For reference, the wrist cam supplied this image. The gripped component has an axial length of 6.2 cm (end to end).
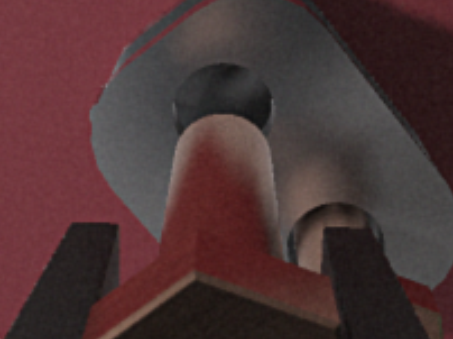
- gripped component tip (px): [222, 160]
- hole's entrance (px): [223, 112]
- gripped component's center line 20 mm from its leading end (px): [221, 213]
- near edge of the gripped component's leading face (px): [223, 114]
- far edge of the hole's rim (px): [222, 160]
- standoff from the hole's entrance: 23.8 mm
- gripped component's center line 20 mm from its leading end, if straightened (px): [221, 213]
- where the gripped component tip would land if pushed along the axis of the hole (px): [223, 112]
